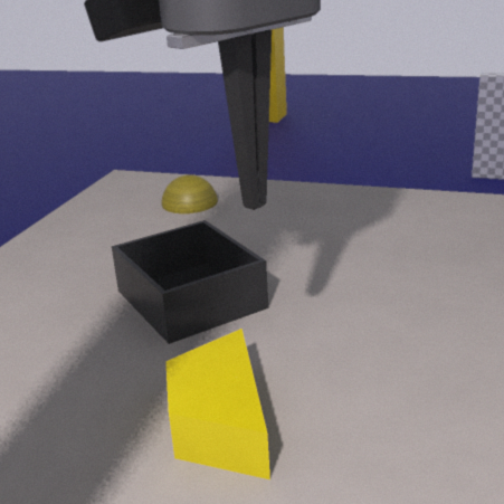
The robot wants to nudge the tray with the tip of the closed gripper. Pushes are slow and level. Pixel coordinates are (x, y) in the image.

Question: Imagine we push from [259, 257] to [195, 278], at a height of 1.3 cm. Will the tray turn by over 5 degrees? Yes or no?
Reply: Yes
